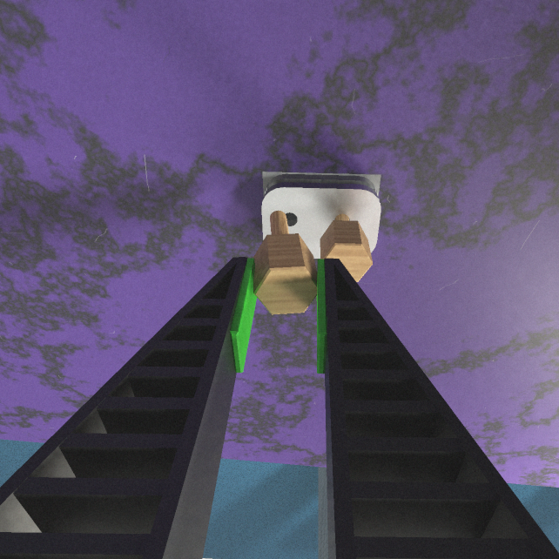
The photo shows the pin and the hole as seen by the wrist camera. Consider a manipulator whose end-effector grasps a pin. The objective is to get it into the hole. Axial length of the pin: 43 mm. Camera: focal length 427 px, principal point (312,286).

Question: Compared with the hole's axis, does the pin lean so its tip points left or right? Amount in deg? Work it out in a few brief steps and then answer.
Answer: Tip at (278,218)
30 mm back along its center line: (284,266)
If it were straight, that would be at (270,263)
The difference has a component of 13.8 px right
At about 3.39 px/mm, that's 13.8 / 3.39 = 4.1 mm
Its tail end leans asin(4.1 / 30) = 8° that way, so its tip points left
Answer: 8° left
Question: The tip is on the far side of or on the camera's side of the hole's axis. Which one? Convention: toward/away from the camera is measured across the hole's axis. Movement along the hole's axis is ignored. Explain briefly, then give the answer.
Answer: Tip at (278,218), hole at (289,219)
Gap along the axis ≈ 24.6 mm
Pushed straight in, it lands at (282,190)
Its miss has a component of 28.0 px towards the camera
Scale that way ≈ 2.26 px/mm
Offset = 28.0 / 2.26 = 12.4 mm
Answer: Camera's side
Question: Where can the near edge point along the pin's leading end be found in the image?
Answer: (279,210)
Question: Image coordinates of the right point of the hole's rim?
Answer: (297,220)
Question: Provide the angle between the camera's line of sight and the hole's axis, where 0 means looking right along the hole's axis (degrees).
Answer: 27
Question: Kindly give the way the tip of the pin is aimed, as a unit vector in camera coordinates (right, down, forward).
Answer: [-0.13, -0.61, 0.79]
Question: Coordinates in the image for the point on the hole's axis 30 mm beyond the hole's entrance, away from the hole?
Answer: (285,257)
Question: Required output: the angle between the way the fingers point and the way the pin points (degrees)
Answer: 8
